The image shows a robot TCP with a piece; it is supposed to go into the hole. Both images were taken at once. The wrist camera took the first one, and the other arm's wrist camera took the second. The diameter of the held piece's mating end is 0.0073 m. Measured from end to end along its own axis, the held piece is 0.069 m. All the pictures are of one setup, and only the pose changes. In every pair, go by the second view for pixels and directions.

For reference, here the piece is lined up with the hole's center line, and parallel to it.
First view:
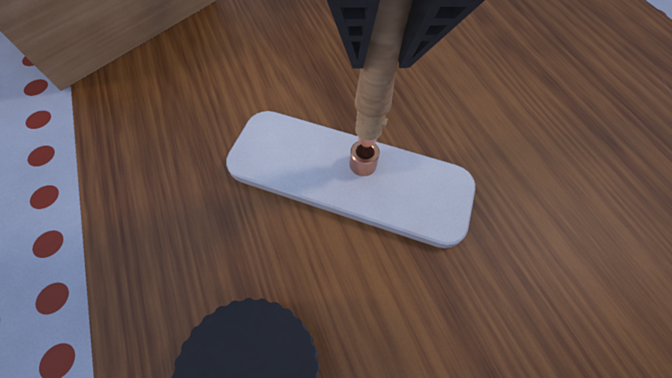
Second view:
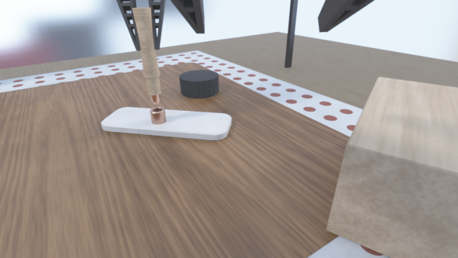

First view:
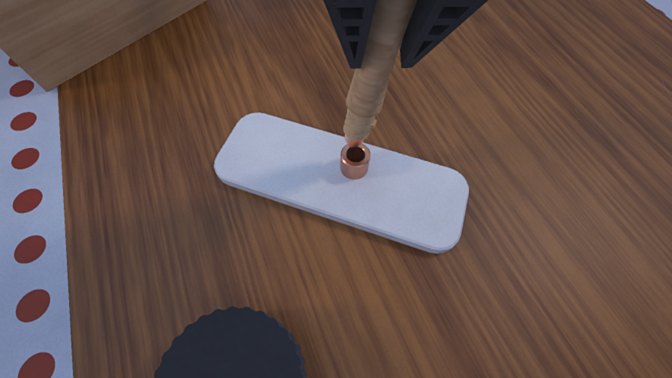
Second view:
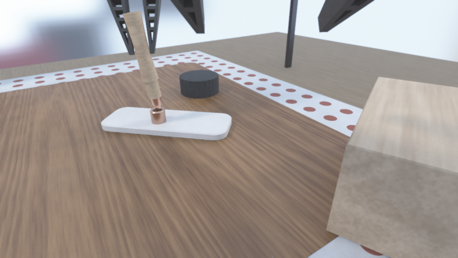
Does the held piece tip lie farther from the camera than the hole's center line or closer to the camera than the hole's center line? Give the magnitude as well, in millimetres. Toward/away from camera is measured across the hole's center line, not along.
closer, 2.7 mm
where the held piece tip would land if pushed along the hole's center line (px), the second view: (158, 110)
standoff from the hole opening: 2.9 mm

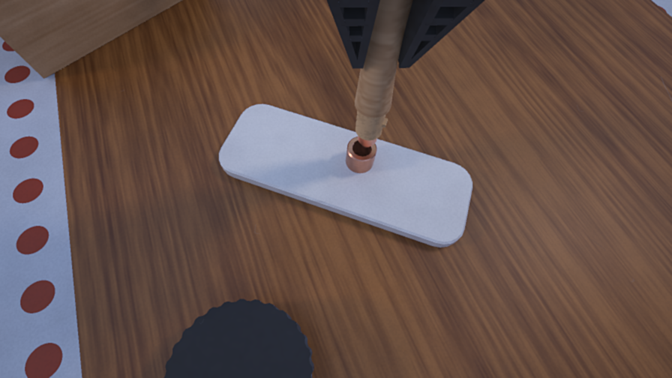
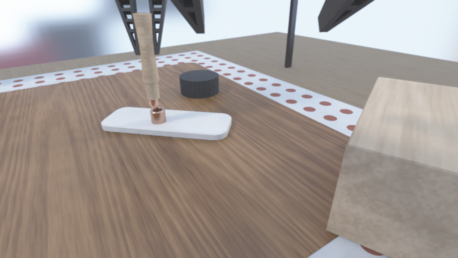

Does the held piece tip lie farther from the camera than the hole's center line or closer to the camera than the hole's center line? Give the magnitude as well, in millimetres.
closer, 0.4 mm
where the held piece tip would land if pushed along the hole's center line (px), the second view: (155, 110)
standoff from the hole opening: 1.8 mm
